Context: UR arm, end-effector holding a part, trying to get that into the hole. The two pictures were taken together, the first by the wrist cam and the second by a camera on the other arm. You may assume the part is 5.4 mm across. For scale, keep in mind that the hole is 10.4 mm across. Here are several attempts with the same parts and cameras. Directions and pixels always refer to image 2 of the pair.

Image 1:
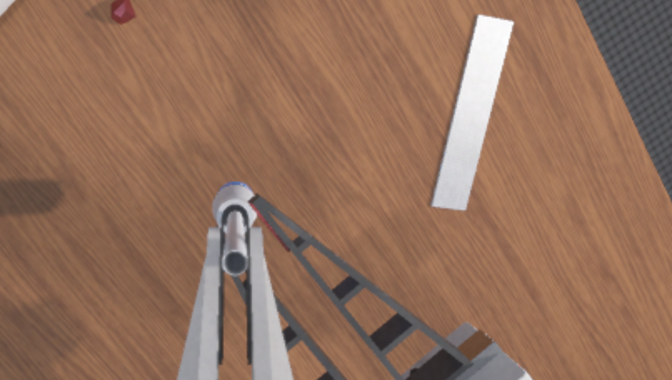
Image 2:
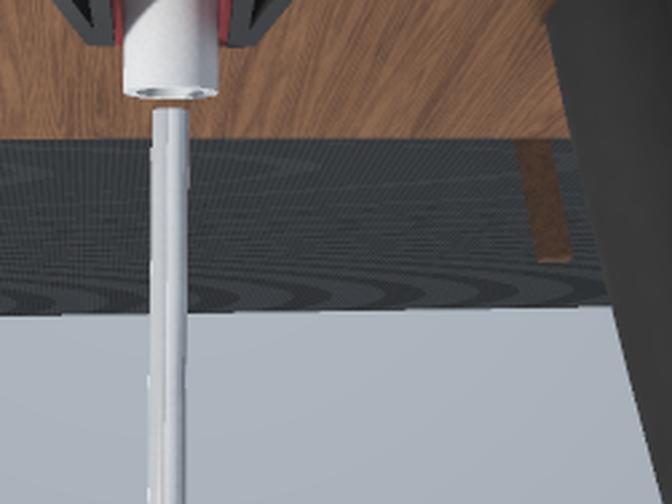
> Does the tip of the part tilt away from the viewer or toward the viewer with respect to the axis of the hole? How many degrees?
0°

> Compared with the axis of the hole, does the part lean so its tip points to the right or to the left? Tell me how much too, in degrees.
0°

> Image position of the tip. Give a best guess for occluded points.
[170, 110]

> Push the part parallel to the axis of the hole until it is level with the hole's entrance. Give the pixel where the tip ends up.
[170, 92]

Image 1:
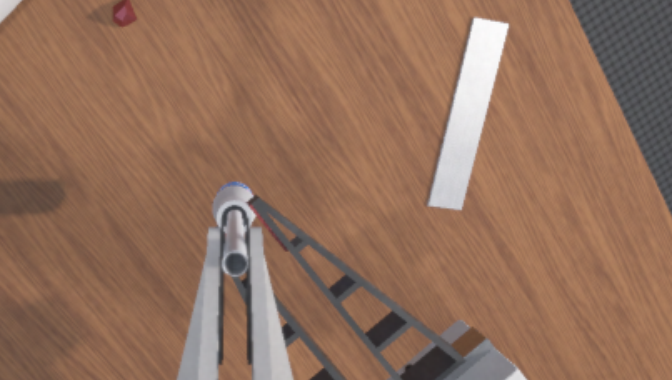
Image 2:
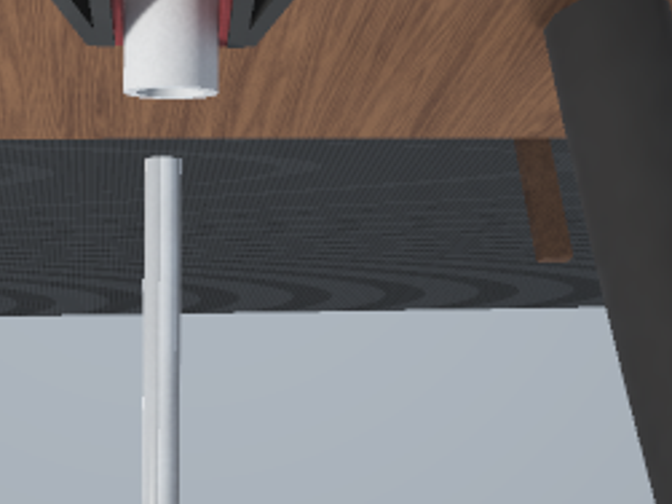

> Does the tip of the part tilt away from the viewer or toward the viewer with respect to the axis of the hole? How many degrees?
0°

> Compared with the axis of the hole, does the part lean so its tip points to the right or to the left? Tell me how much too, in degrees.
0°

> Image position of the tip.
[163, 158]

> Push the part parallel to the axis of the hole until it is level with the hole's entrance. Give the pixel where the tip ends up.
[164, 93]

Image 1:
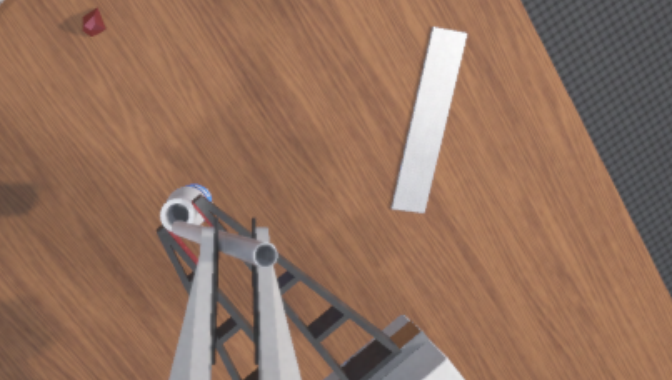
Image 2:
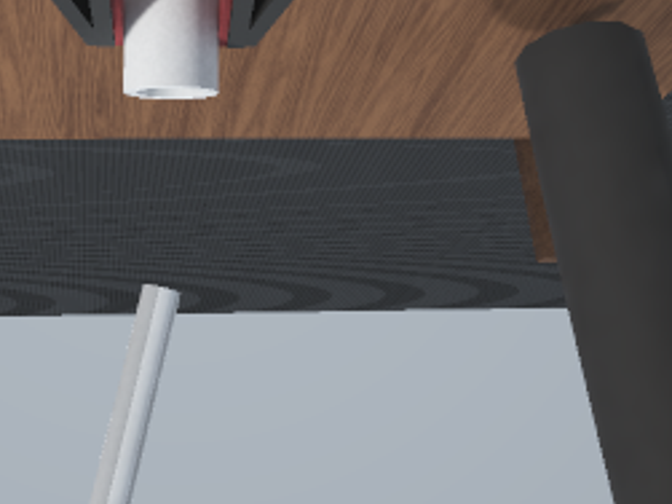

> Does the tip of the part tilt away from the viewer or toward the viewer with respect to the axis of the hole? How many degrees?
8° away

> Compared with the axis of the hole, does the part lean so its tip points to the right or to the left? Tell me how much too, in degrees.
13° right

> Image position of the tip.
[161, 289]

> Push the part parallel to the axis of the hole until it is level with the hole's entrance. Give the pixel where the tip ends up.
[163, 89]

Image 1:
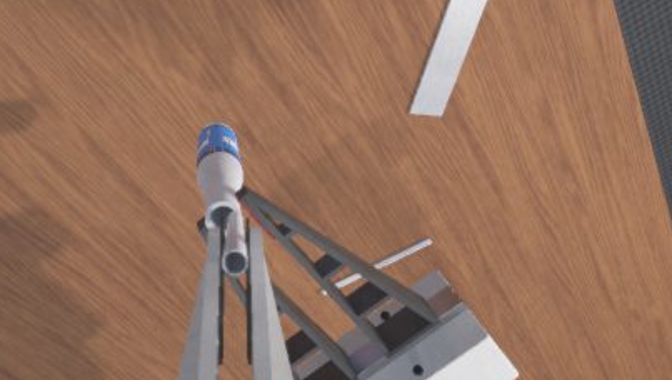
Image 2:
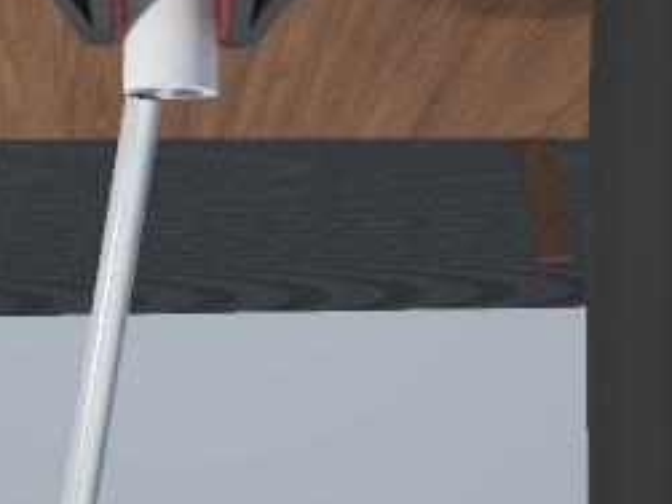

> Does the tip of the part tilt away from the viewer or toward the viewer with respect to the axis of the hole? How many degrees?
16° toward

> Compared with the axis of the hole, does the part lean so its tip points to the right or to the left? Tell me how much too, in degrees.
8° right

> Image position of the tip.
[144, 96]

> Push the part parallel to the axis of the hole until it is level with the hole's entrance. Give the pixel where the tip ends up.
[144, 90]
